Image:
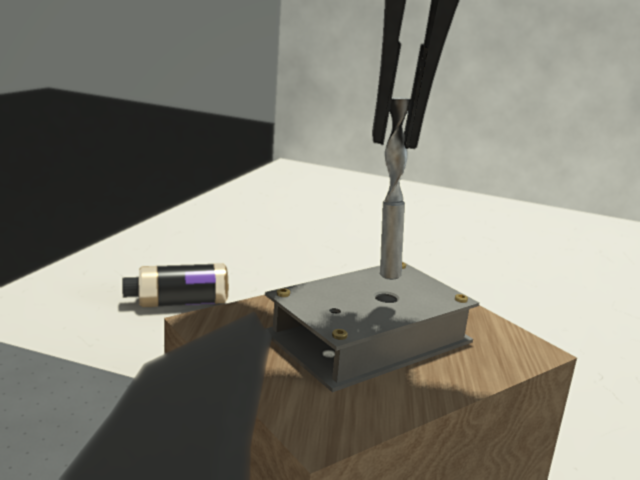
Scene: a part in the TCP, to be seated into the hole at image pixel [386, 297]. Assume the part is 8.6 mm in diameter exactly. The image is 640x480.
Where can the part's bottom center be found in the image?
[390, 276]
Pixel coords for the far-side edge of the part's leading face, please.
[390, 272]
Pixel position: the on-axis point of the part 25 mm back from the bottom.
[393, 216]
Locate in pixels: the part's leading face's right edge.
[399, 276]
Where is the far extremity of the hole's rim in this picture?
[387, 292]
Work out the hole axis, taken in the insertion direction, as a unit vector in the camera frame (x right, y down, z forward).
[-0.08, 0.93, 0.35]
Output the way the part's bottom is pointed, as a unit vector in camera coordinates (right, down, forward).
[-0.01, 0.94, 0.34]
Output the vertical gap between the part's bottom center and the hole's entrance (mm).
13.9
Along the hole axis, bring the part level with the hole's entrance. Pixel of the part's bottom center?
[386, 307]
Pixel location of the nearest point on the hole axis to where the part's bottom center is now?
[390, 266]
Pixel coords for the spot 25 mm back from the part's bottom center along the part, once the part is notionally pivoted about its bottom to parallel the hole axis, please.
[397, 216]
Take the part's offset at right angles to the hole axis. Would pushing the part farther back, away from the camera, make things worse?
No
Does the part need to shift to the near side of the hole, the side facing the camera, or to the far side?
far
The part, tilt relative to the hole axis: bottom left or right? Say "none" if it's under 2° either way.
right
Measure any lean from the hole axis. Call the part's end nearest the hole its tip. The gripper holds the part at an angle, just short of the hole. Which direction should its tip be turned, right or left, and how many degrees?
Left, 4 degrees
